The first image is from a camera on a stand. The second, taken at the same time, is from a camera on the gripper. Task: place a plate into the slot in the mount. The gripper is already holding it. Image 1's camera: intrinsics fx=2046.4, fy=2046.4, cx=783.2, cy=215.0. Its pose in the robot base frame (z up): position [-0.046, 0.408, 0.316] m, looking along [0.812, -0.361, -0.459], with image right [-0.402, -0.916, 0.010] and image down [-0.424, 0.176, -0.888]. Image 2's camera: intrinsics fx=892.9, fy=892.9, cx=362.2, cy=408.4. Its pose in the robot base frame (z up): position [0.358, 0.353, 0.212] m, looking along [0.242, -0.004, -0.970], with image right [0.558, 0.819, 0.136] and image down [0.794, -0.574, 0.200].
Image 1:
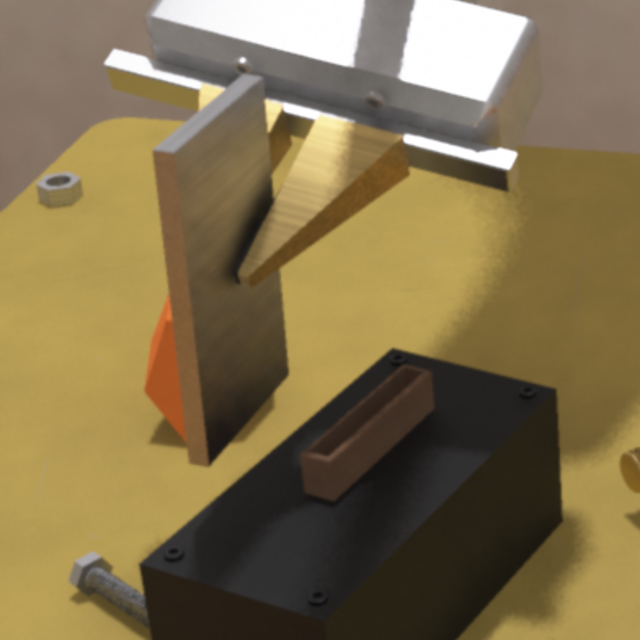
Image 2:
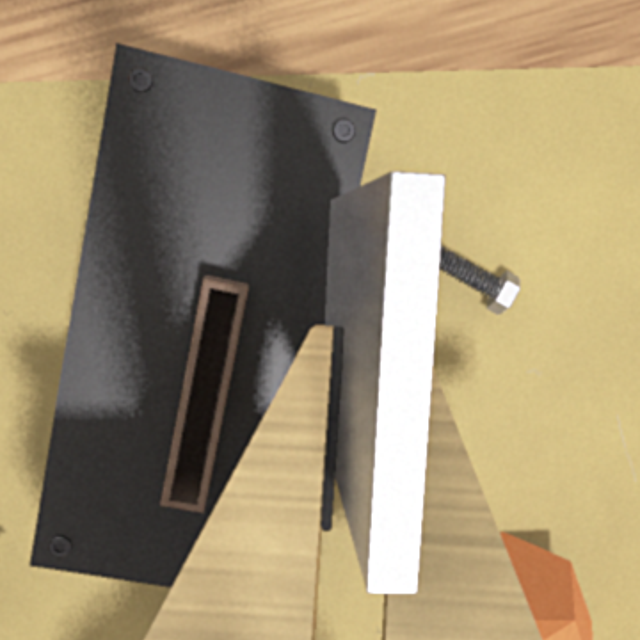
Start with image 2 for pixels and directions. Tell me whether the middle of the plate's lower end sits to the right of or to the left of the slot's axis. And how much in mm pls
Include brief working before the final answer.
Tip at (338, 315), slot at (203, 399)
Gap along the axis ≈ 4.5 mm
Pushed straight in, it lands at (336, 313)
Its miss has a component of 134.6 px right
Scale that way ≈ 5.3 px/mm
Offset = 134.6 / 5.3 = 25.4 mm
Answer: right, 25.4 mm
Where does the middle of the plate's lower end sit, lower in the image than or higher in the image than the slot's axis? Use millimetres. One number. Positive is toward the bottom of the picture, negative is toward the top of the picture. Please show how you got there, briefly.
Tip at (338, 315), slot at (203, 399)
Gap along the axis ≈ 4.5 mm
Pushed straight in, it lands at (336, 313)
Its miss has a component of 83.3 px toward the top of the picture
Scale that way ≈ 5.23 px/mm
Offset = 83.3 / 5.23 = 15.9 mm
Answer: -15.9
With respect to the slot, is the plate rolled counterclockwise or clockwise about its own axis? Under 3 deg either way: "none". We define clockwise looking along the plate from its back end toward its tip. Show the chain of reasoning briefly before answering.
Across its tip, its midline runs from (325, 314) to (352, 316)
Matched to the slot, that would run from (325, 312) to (352, 318)
So it's rolled about 10° counterclockwise
Answer: counterclockwise
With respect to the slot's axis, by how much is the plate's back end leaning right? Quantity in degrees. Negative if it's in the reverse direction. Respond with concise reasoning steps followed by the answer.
Tip at (338, 315)
50 mm back along its center line: (369, 351)
If it were straight, that would be at (381, 353)
The difference has a component of 11.8 px left
At about 7.59 px/mm, that's 11.8 / 7.59 = 1.6 mm
Its back end leans asin(1.6 / 50) = 2° that way, so its tip points right
Answer: -2
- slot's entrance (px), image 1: (367, 410)
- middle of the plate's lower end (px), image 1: (240, 418)
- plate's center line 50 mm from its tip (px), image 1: (222, 234)
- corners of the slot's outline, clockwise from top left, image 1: (308, 451), (404, 367), (423, 371), (328, 456)
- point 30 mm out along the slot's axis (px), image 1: (357, 303)
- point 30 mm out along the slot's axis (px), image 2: (196, 435)
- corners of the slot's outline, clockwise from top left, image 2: (209, 287), (239, 293), (197, 505), (168, 500)
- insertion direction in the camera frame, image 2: [-0.14, -0.20, 0.97]
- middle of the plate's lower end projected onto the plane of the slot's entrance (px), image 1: (242, 434)
